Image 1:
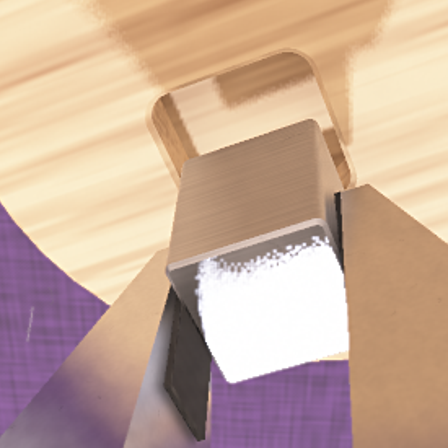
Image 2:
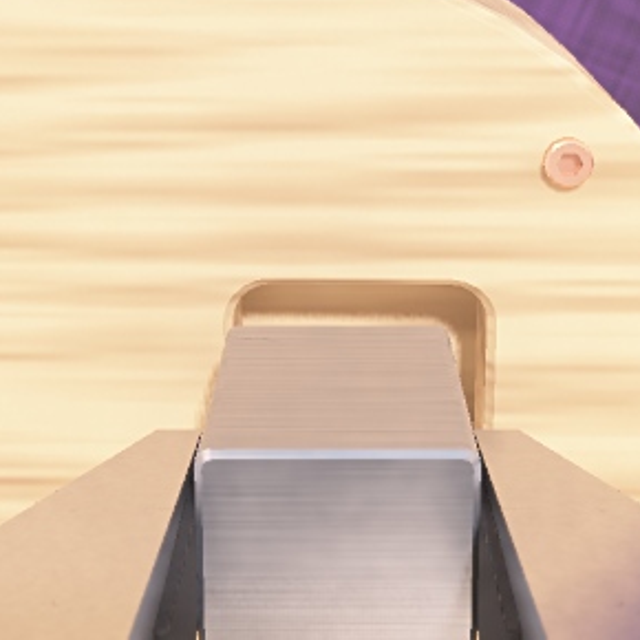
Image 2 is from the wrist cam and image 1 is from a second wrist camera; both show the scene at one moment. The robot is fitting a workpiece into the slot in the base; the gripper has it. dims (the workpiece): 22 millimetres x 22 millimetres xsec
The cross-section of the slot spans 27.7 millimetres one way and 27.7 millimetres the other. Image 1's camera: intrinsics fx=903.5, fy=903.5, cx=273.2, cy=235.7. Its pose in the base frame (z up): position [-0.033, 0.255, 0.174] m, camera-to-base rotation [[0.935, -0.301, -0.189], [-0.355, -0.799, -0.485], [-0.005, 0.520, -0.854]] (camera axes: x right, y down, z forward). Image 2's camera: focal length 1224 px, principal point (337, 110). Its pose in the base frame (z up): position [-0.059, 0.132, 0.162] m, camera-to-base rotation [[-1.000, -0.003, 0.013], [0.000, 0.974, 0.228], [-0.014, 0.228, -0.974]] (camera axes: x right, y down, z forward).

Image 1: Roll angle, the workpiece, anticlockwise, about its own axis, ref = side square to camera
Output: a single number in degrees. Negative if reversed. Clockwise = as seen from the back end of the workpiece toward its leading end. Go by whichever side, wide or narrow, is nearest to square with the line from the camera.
21
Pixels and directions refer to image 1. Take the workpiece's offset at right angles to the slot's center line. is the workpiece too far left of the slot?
no
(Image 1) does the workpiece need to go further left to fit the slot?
yes
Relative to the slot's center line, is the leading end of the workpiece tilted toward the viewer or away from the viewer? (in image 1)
toward
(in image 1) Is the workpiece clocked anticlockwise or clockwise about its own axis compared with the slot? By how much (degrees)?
0°
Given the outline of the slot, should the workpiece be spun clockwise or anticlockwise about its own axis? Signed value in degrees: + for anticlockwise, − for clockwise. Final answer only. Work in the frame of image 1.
0
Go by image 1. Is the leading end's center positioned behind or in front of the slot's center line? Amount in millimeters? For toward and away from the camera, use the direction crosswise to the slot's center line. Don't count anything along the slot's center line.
2 mm behind
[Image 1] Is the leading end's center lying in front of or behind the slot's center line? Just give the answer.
behind
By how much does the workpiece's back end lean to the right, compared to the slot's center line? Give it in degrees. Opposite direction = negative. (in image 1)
0
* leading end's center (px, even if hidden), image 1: (272, 195)
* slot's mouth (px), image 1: (252, 149)
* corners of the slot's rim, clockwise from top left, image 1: (142, 104), (302, 46), (357, 192), (208, 240)
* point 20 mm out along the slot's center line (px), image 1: (249, 208)
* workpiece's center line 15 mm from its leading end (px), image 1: (272, 251)
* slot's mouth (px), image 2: (359, 405)
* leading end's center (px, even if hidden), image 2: (337, 427)
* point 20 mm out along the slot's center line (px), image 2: (360, 504)
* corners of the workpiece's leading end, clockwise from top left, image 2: (232, 328), (443, 328), (439, 523), (235, 523)
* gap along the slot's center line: 12 mm
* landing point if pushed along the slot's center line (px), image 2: (339, 376)
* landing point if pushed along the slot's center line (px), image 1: (272, 162)
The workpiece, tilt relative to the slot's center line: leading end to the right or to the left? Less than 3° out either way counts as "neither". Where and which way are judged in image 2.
neither
